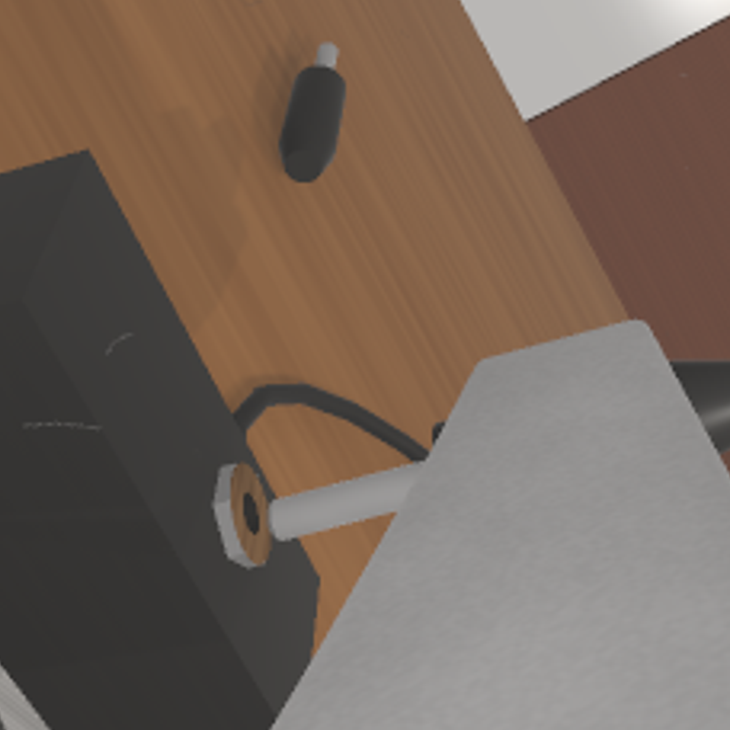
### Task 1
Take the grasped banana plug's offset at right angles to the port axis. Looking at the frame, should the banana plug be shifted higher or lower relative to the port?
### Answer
Higher
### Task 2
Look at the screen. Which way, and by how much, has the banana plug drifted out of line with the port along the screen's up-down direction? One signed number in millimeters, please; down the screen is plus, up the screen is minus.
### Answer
+1 mm
